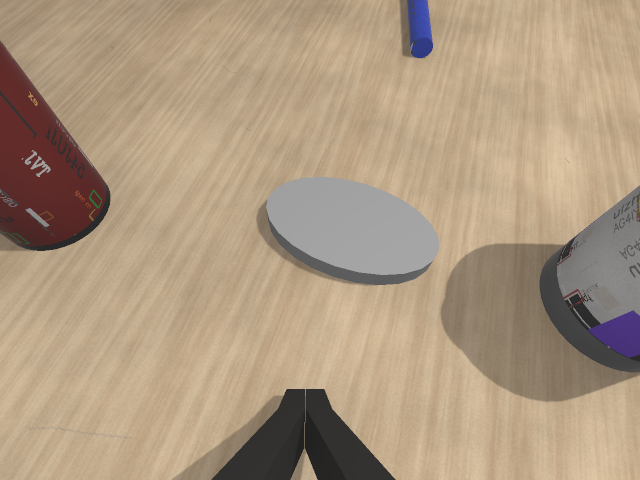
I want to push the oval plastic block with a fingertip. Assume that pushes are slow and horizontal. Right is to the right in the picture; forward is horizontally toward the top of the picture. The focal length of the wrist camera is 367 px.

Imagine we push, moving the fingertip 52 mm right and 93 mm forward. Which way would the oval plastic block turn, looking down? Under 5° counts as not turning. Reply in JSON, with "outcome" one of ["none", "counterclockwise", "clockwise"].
{"outcome": "counterclockwise"}

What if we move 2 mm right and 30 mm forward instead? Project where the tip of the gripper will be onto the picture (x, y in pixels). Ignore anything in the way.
(312, 332)

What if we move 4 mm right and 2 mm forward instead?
(315, 400)
